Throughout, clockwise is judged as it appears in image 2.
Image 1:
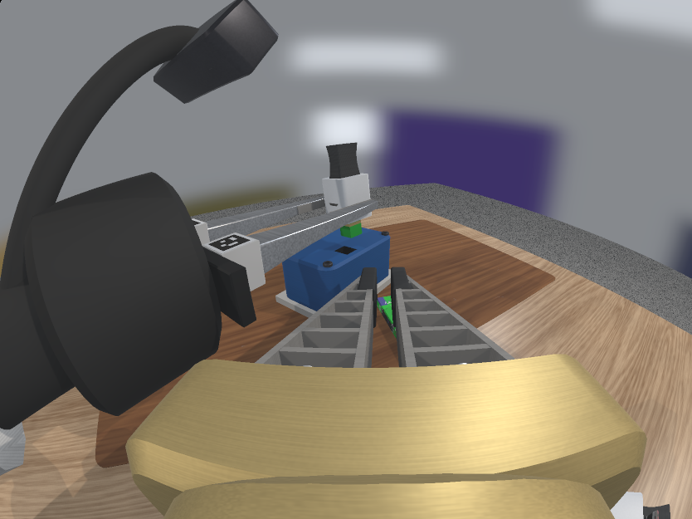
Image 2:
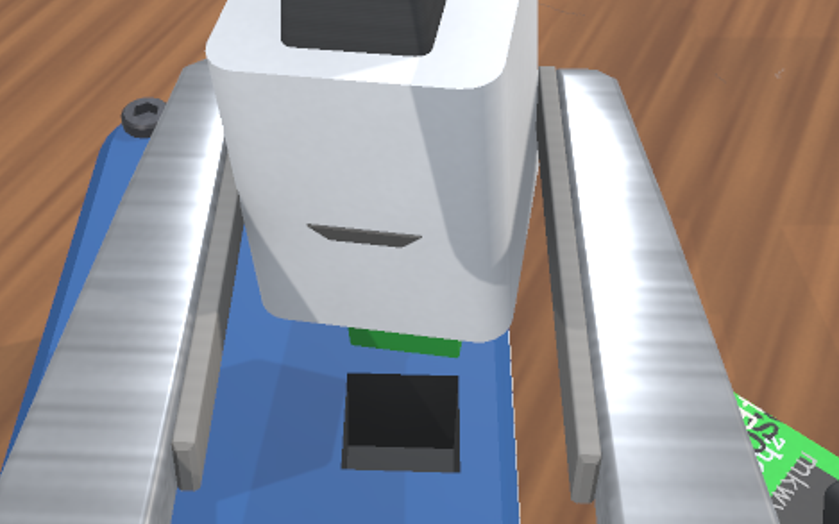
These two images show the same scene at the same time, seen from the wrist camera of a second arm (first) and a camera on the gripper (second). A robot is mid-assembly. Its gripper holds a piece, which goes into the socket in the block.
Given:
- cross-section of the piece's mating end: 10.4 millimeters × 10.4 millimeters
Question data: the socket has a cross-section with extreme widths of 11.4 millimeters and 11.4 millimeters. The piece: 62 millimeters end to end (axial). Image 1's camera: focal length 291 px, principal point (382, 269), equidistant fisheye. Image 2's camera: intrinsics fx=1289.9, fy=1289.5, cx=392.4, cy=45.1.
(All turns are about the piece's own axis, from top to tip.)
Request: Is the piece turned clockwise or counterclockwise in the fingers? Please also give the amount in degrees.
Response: Clockwise, 10°
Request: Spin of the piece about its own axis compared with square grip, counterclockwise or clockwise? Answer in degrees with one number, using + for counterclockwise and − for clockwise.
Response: -10
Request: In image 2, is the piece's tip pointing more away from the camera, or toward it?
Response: Away
